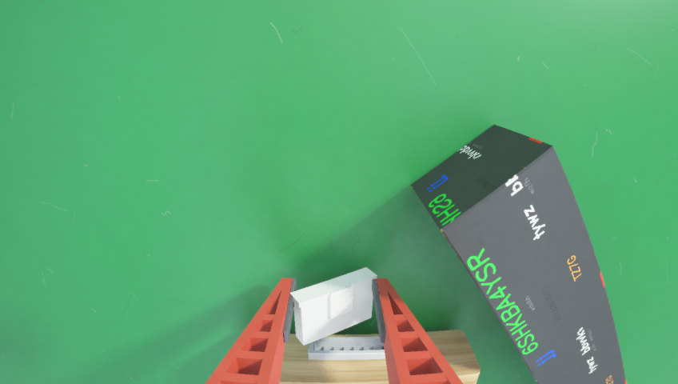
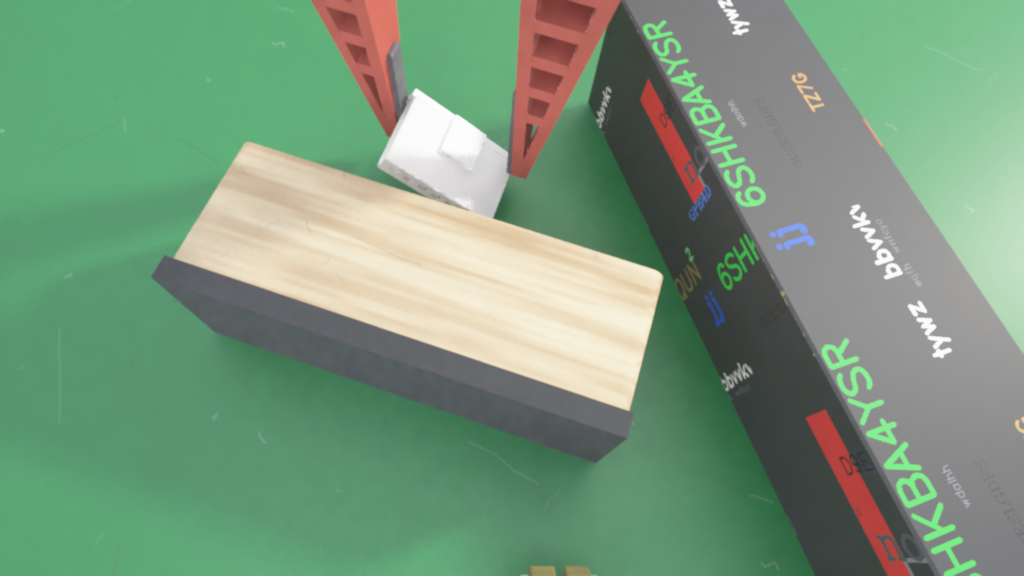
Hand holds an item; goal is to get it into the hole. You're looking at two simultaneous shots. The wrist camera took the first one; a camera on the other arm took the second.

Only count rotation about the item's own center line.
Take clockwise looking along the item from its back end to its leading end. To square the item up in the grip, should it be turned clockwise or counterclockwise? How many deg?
32° clockwise

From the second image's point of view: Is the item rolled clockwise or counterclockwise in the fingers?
Clockwise

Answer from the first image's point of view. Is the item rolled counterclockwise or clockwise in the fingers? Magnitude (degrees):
32° counterclockwise
